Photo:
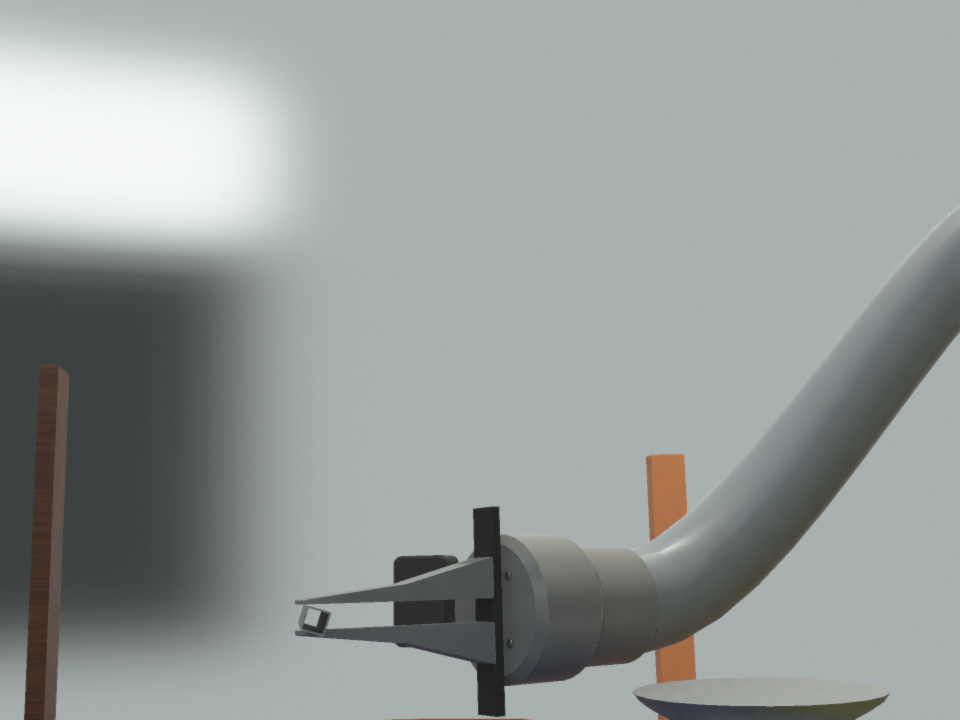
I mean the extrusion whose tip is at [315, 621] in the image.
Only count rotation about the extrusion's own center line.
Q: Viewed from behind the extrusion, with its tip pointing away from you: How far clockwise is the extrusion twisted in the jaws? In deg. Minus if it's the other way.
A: -18
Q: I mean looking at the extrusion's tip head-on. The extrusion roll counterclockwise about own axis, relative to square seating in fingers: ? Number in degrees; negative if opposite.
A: -18
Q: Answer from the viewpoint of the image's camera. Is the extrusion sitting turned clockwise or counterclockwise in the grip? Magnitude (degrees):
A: clockwise, 18°
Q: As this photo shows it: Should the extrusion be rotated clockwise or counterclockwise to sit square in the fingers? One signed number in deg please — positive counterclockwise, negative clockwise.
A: +18
